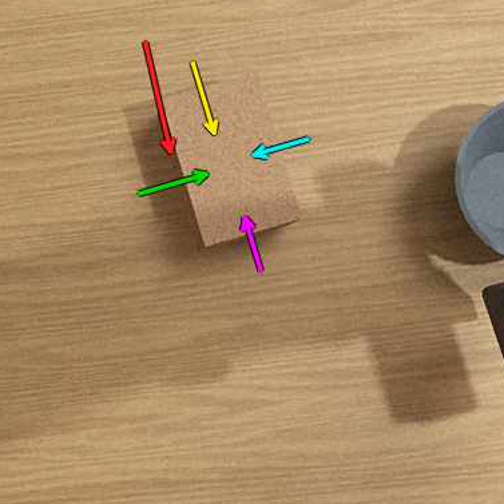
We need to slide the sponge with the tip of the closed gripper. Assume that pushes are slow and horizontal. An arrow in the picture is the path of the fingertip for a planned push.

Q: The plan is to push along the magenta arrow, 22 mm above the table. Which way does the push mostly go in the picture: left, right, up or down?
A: up

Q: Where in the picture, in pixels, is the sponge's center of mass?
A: (226, 164)

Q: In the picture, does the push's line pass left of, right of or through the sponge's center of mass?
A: Through it

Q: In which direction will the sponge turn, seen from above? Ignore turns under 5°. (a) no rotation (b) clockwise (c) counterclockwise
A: a
